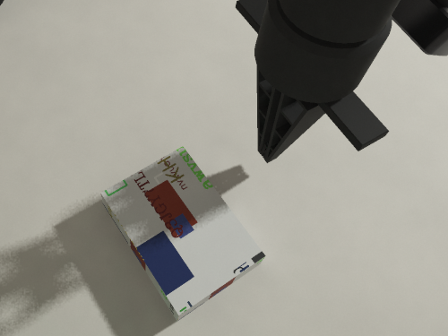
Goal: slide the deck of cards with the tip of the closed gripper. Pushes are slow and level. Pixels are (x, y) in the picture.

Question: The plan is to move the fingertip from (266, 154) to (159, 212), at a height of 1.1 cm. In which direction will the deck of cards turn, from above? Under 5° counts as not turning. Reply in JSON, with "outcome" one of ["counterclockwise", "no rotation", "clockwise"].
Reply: {"outcome": "counterclockwise"}
